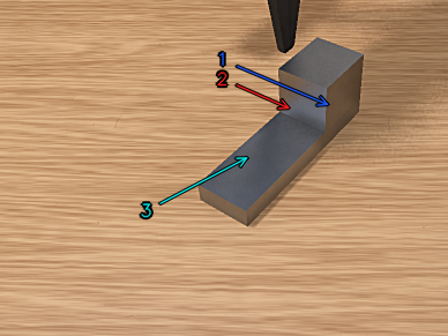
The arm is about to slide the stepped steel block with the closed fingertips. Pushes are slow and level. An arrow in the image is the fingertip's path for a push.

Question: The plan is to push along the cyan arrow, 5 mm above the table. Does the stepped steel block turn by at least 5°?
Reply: Yes.
